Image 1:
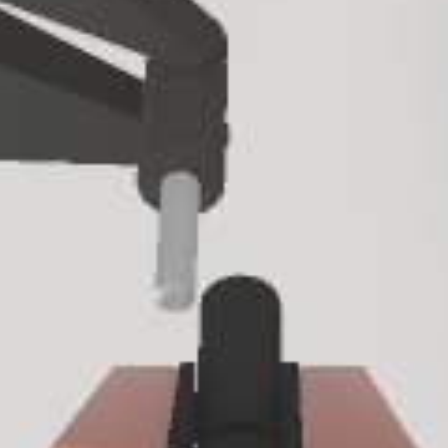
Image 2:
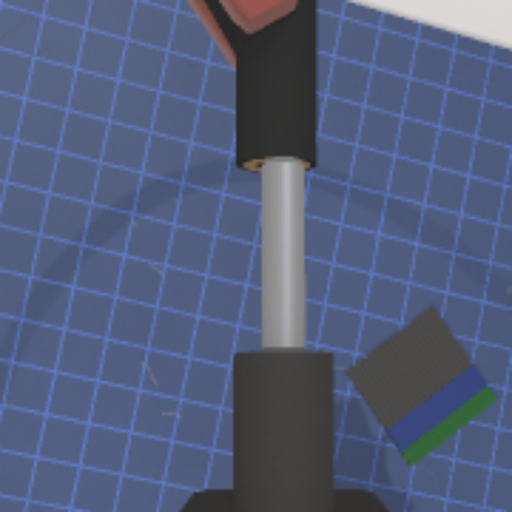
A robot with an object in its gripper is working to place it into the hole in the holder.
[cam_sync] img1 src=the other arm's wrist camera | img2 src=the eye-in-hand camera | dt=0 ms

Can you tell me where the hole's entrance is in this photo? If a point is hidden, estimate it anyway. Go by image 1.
(240, 304)
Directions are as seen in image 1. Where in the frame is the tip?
(174, 302)
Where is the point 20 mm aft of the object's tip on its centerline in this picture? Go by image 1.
(181, 170)
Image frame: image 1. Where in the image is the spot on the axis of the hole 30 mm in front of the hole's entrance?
(243, 114)
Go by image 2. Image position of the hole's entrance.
(276, 165)
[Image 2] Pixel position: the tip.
(282, 159)
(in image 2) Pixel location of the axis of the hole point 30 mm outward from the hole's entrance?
(278, 477)
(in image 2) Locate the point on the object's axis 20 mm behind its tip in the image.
(283, 376)
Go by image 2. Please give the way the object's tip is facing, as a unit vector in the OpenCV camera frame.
[0.00, -1.00, 0.06]
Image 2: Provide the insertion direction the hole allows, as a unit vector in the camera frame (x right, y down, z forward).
[0.00, -1.00, 0.06]
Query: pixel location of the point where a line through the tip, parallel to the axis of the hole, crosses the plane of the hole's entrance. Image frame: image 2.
(282, 150)
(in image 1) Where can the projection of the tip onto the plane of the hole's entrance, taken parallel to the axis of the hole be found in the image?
(174, 308)
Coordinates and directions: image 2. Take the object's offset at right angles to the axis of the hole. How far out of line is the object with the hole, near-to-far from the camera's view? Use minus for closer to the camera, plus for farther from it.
-6.4 mm
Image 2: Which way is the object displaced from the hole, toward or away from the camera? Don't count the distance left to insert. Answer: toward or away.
toward
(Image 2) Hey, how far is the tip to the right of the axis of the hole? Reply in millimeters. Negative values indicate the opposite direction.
0.6
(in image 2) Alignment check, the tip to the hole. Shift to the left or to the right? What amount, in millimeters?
0.6 mm left
